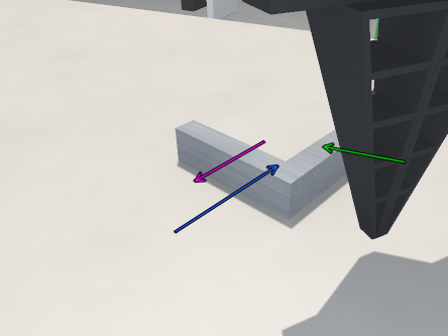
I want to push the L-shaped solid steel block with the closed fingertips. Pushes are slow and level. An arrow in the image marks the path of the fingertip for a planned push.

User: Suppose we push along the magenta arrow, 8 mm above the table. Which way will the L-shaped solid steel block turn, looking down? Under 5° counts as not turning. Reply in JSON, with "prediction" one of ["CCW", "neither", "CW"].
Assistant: {"prediction": "CCW"}
